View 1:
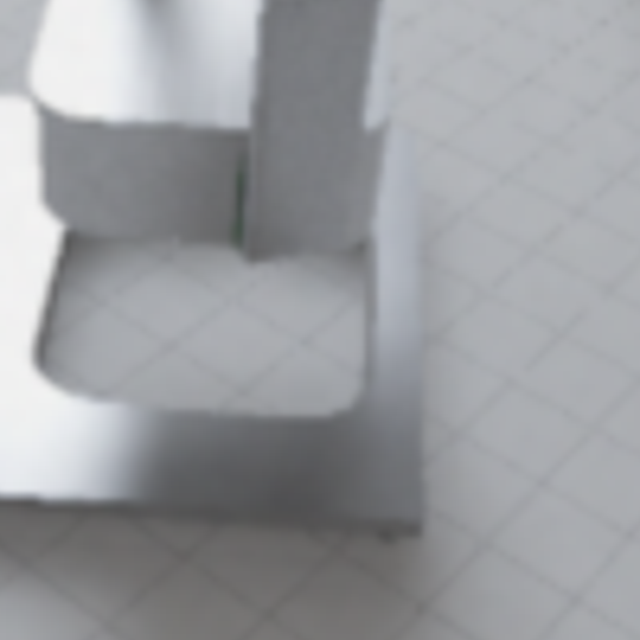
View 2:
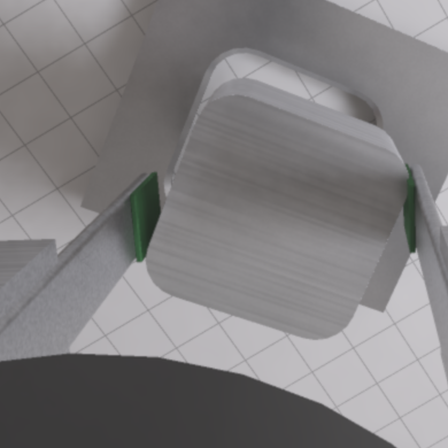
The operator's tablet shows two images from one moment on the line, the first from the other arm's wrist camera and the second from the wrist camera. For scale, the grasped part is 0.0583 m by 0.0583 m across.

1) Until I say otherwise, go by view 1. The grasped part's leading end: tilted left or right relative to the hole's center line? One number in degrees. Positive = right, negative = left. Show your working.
Leading end at (215, 141)
20 mm back along its center line: (220, 46)
If it were straight, that would be at (217, 45)
The difference has a component of 2.2 px right
At about 5.83 px/mm, that's 2.2 / 5.83 = 0.4 mm
Its back end leans asin(0.4 / 20) = 1° that way, so its leading end points left
Final answer: -1

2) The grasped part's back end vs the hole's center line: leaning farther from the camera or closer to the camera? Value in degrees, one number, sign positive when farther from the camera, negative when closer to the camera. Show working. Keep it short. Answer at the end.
If it were straight, the grasped part would be seen about 55° from end-on
It's seen about 54° from end-on
Its back end leans 55 - 54 = 1° closer to the camera, so its leading end points farther from the camera
Final answer: -1

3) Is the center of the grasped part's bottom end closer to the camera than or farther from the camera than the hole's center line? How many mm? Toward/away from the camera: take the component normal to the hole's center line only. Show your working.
View 1: leading end at (215, 141), hole at (211, 292)
View 2: leading end at (280, 191), hole at (274, 156)
Let g be the gap along the axis, d the offset away from view 1's camera, and s the offset to the right in view 1
s ≈ 0.2 mm
In view 1 it looks 27.3 mm out along the axis: 0.75 g + 0.66 d = 27.3
In view 2 it looks 2.7 mm across the axis (right is positive): 0.97 d - 0.23 s = 2.7
Solving: g = 33.9 mm, d = 2.8 mm
Final answer: Farther, 2.8 mm

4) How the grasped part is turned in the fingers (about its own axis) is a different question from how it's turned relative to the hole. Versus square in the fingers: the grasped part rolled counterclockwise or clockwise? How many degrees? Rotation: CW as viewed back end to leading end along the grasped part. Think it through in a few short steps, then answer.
Across its leading end, its midline runs from (54, 128) to (375, 154)
Square in the fingers, that would run from (59, 169) to (361, 115)
So it's rolled about 24° clockwise
Final answer: Clockwise, 24°

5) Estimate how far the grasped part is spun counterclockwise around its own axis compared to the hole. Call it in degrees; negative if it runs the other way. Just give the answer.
1
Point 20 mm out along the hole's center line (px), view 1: (213, 211)
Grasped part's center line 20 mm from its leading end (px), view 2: (278, 217)
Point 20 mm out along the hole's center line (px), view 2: (273, 174)
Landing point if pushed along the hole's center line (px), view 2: (282, 159)
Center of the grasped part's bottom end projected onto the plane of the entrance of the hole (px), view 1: (212, 282)

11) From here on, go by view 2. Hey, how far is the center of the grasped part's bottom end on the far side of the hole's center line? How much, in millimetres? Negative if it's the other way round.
0.9

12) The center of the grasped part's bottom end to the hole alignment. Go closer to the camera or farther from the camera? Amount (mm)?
Closer, 0.9 mm
